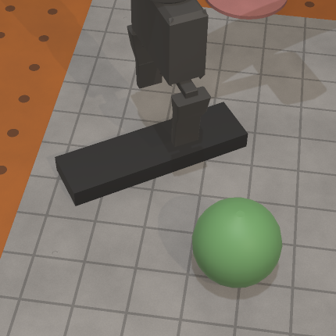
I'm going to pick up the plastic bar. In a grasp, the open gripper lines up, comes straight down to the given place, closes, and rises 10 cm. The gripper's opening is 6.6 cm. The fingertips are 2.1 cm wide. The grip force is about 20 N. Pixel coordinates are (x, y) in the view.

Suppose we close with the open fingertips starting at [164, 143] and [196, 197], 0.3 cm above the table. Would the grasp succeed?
No
